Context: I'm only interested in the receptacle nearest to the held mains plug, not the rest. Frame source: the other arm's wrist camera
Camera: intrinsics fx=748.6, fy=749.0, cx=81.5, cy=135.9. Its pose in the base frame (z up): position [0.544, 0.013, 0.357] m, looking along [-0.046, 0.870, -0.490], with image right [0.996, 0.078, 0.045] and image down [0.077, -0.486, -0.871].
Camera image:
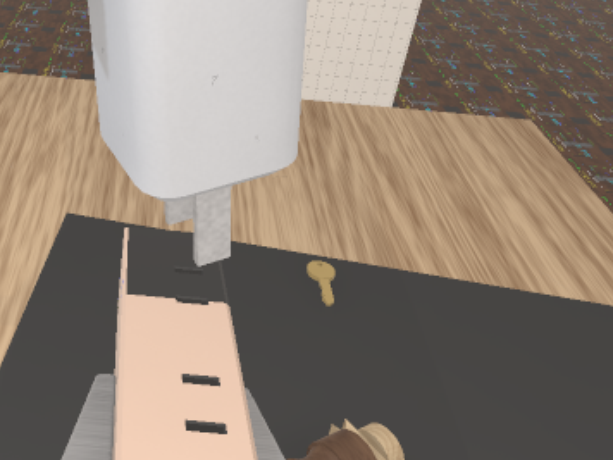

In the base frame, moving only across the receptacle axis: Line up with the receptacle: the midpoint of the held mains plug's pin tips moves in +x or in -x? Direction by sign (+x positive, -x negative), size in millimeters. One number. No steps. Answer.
4.4
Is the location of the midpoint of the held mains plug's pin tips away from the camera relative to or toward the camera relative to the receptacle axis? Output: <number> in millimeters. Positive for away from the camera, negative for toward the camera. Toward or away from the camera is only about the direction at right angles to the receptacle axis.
5.9
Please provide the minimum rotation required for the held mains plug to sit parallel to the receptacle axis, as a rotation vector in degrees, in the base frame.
[-9, 8, -1]
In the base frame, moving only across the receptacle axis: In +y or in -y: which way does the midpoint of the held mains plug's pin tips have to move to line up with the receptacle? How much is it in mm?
-y, 6.6 mm
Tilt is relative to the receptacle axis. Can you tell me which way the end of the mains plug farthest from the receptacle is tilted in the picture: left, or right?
Left
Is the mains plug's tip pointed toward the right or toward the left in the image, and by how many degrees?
Toward the right, 6°
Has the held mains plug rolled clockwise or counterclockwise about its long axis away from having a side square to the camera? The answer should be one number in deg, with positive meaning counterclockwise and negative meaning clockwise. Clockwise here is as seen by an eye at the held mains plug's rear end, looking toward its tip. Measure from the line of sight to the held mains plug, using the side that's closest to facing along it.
25
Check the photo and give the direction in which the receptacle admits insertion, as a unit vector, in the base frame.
[0.00, -0.12, -0.99]
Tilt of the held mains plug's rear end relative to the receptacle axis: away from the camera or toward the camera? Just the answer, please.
Toward
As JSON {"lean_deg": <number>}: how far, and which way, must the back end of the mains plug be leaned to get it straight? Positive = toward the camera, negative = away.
{"lean_deg": -11}
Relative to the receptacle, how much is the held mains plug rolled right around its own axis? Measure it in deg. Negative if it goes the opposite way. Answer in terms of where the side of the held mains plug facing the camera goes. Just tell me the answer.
22
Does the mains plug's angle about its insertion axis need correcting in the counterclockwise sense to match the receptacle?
No.
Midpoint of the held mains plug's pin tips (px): (196, 239)
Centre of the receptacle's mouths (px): (203, 402)
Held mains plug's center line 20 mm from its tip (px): (194, 148)
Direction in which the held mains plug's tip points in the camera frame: [0.10, 0.85, 0.52]
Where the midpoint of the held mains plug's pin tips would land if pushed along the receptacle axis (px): (178, 377)
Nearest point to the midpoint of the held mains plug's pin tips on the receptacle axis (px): (224, 261)
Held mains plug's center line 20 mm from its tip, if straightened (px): (209, 139)
